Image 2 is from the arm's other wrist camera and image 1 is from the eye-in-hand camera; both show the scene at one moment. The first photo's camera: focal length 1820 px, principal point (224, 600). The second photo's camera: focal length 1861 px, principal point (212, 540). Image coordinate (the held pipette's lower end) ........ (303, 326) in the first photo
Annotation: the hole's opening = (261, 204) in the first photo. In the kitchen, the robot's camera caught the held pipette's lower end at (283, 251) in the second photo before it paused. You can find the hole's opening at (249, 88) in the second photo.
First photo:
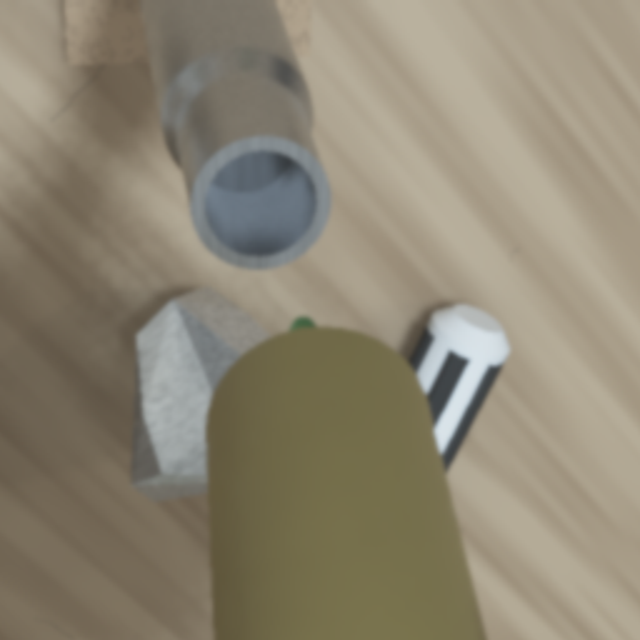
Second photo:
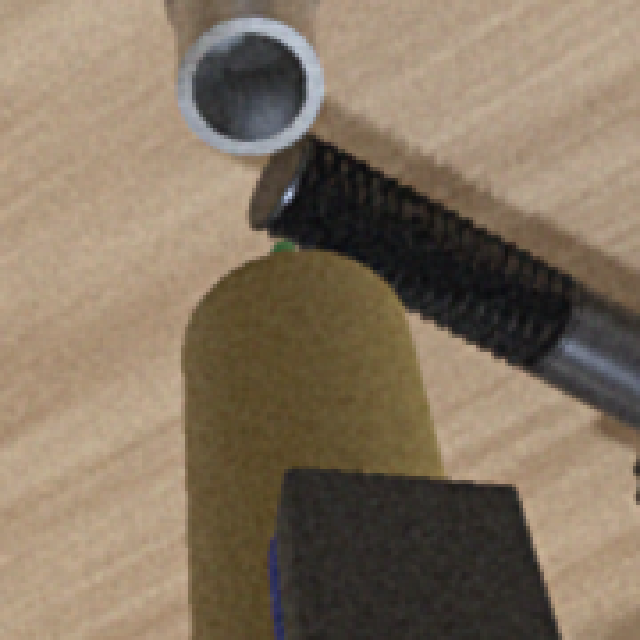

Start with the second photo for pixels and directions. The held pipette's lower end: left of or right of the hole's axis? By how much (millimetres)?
2 mm right

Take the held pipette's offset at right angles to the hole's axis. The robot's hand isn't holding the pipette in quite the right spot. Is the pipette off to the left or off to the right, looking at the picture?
It's off to the right.

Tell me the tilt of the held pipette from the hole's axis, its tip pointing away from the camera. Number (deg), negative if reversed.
3

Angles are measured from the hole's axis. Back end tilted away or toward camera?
toward

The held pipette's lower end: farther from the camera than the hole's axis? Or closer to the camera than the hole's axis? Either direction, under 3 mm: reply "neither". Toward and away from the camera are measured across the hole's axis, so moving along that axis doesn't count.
neither

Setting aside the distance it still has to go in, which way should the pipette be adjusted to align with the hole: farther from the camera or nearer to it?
Nearer
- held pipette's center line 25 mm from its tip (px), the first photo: (321, 454)
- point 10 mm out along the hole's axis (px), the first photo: (270, 240)
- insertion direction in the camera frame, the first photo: [-0.09, -0.57, 0.82]
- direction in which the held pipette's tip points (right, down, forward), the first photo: [-0.03, -0.57, 0.82]
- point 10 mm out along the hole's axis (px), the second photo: (253, 128)
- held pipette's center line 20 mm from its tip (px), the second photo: (296, 352)
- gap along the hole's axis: 36 mm
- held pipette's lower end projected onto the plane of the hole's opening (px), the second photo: (267, 92)
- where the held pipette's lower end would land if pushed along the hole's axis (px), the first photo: (263, 187)

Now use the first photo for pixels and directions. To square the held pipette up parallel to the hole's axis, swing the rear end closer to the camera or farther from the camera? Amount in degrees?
1° farther

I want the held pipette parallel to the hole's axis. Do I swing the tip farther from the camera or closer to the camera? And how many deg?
1° closer
